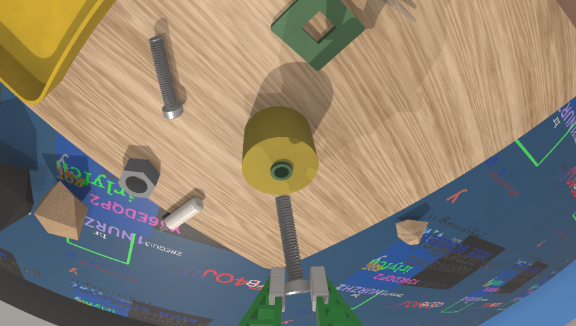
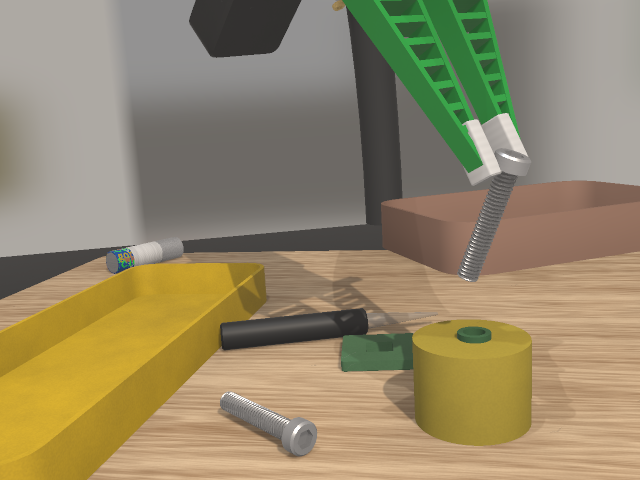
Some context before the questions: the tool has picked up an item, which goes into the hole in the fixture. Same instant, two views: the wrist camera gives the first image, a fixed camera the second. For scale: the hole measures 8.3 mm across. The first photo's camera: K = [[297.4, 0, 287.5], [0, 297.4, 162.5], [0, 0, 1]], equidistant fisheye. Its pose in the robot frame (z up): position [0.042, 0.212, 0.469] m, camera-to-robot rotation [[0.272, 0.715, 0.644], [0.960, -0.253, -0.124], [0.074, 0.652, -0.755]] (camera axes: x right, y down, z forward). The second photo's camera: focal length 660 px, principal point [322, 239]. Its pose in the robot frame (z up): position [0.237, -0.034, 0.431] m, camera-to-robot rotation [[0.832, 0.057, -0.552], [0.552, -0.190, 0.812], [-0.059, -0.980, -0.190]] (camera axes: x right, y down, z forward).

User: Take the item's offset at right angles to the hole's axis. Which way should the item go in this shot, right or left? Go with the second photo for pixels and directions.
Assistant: It should go right.
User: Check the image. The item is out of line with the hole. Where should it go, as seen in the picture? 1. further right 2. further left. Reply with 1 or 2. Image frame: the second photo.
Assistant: 1
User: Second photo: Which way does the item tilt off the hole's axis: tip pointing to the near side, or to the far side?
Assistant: Far side
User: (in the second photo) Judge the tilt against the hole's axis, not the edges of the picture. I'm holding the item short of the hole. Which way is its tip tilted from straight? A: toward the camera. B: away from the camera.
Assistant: B
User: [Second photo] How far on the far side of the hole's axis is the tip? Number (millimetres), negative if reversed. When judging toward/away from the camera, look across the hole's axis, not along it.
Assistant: 0.7
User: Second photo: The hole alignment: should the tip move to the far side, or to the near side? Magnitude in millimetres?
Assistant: Near side, 0.7 mm
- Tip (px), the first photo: [282, 197]
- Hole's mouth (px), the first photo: [281, 172]
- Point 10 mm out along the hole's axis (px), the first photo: [282, 185]
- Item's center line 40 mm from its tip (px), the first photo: [295, 277]
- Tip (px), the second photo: [467, 277]
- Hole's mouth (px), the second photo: [474, 331]
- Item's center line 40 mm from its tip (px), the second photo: [505, 175]
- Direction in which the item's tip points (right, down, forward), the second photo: [-0.24, 0.89, 0.39]
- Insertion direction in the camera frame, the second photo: [0.06, 0.98, 0.19]
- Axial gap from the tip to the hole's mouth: 20.7 mm
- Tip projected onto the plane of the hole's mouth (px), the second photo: [468, 331]
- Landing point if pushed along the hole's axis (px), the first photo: [280, 169]
